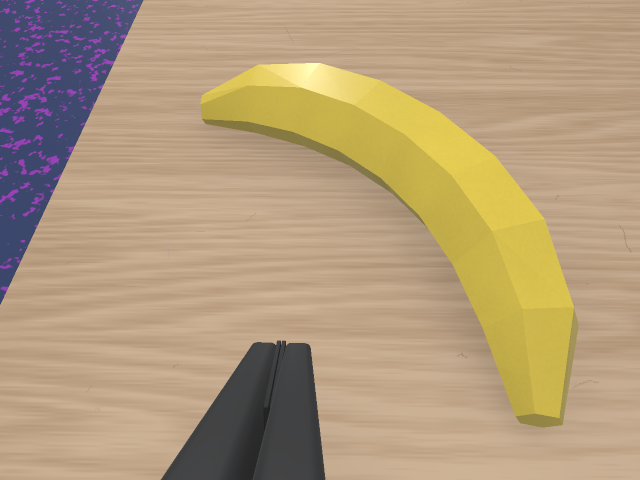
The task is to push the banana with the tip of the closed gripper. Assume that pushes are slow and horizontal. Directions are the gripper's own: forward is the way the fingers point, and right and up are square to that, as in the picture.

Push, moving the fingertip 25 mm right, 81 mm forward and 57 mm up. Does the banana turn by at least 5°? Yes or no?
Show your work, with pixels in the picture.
The push goes from (281, 358) to (374, 85).
In the picture, it goes mostly up.
The center of mass is at (396, 169). Projected to the push's height, it's at (397, 164).
The push's line passes left of the center of mass.
Pushing up, left of the center of mass, turns it clockwise.
Answer: Yes
